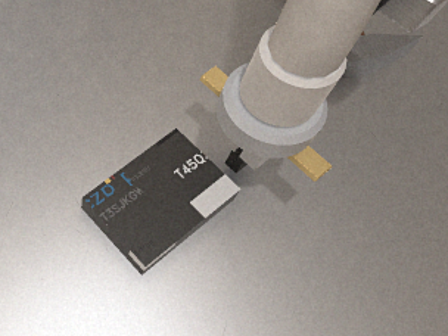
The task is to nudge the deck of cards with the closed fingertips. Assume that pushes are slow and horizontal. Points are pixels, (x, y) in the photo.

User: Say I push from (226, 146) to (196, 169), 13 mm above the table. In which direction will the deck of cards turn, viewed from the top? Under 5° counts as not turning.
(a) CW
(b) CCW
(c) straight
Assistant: c
